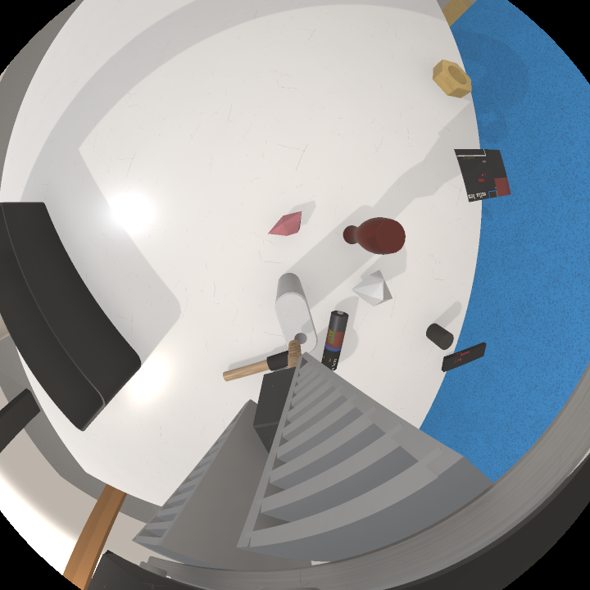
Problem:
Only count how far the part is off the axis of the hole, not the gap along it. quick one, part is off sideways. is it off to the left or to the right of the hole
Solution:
to the left

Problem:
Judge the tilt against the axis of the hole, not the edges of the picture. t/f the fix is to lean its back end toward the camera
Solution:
false

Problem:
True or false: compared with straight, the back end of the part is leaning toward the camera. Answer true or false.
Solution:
true
